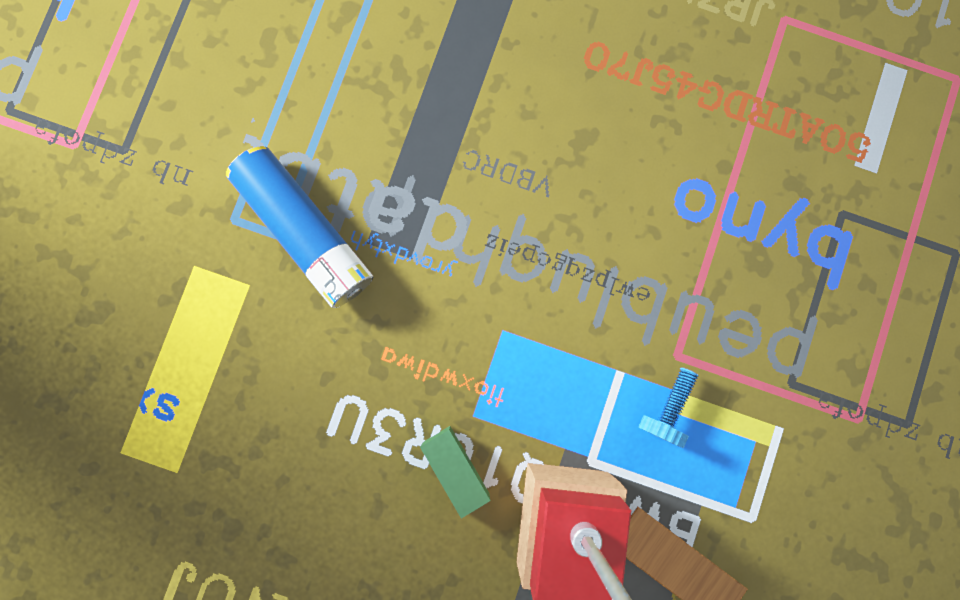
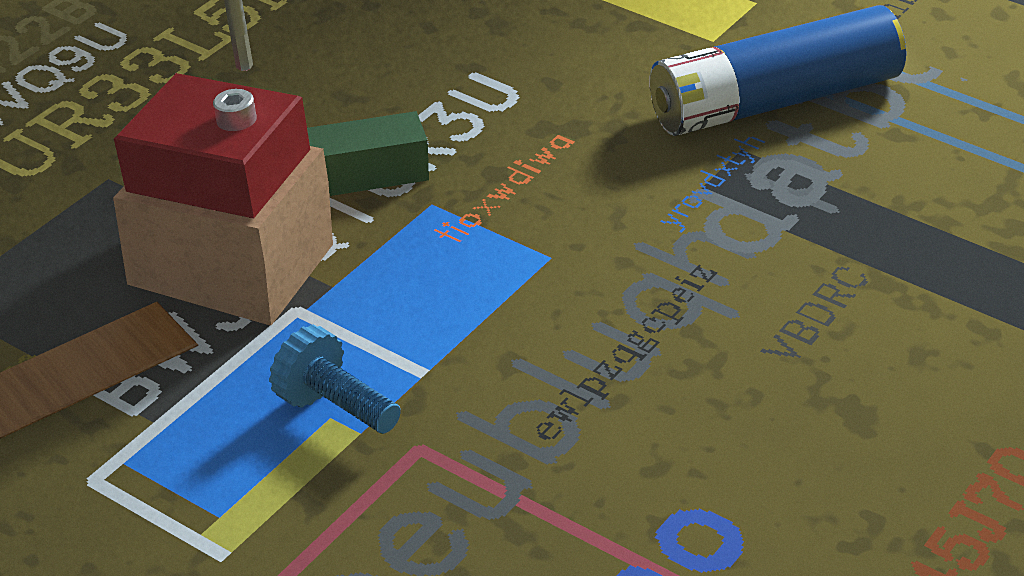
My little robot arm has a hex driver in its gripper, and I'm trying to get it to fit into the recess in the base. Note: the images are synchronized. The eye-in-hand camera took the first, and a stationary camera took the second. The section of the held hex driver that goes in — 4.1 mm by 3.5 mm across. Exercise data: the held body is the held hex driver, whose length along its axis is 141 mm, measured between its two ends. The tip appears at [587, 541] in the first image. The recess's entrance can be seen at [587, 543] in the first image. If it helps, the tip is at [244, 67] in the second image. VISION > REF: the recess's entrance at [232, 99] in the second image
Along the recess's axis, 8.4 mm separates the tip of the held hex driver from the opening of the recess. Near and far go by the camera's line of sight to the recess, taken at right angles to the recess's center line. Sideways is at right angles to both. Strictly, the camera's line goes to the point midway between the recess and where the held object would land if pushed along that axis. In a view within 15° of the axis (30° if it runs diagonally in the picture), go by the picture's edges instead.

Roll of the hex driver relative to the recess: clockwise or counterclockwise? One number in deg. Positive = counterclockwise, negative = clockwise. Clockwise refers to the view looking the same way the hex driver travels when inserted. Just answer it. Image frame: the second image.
7
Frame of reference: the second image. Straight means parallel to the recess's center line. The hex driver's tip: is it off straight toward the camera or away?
Away, by 2°.
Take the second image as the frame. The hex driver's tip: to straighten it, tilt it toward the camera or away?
Toward, by 2°.
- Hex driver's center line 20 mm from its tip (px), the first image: [602, 567]
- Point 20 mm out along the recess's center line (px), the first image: [600, 569]
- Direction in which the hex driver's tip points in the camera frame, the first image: [-0.05, 0.03, 1.00]
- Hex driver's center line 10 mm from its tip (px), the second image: [238, 31]
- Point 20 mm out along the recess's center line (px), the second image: [219, 27]
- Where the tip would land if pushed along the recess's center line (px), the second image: [249, 96]
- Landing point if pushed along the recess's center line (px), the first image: [582, 531]
